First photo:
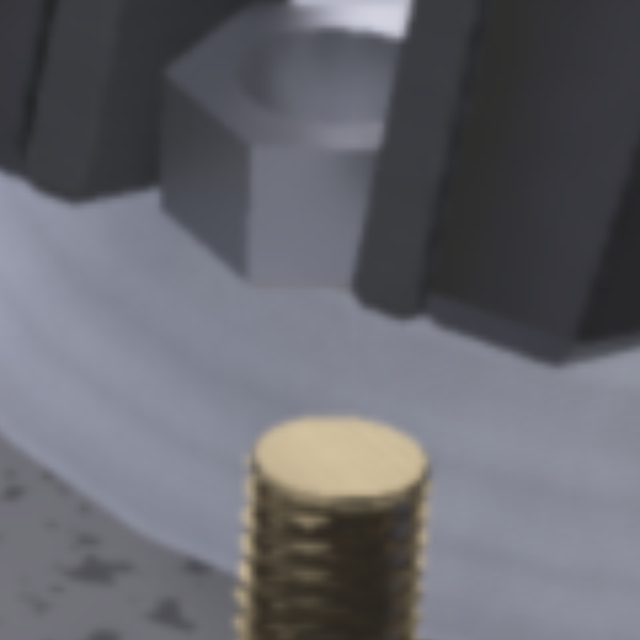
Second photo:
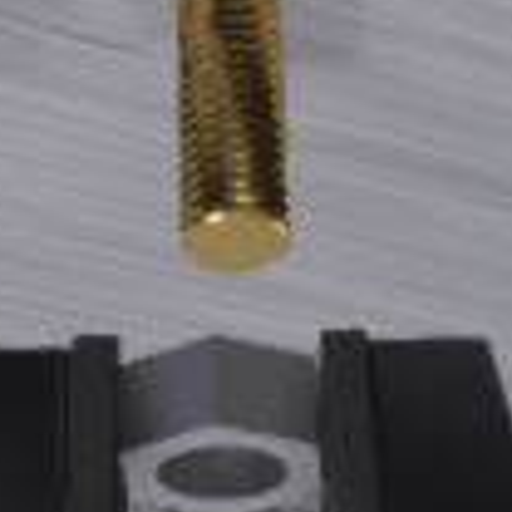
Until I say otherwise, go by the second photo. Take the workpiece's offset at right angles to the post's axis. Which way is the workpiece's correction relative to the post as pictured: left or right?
Right
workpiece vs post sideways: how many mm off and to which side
0.9 mm, left
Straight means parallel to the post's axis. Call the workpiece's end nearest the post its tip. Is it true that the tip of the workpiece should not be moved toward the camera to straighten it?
Yes
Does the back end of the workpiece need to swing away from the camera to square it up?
No
